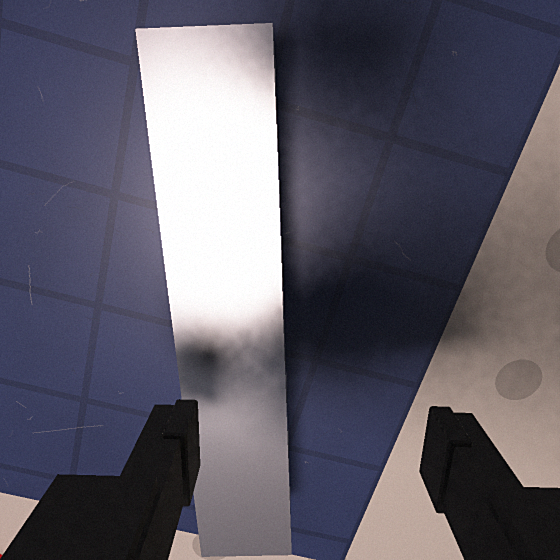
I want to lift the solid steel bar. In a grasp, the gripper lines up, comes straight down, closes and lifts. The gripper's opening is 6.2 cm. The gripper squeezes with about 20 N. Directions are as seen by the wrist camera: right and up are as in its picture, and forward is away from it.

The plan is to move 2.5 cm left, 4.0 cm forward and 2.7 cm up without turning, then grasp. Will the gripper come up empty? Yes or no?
No

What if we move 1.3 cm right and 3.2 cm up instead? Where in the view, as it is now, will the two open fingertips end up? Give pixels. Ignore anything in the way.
[247, 319] and [470, 325]

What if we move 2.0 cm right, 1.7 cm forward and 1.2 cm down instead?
[273, 452] and [468, 458]
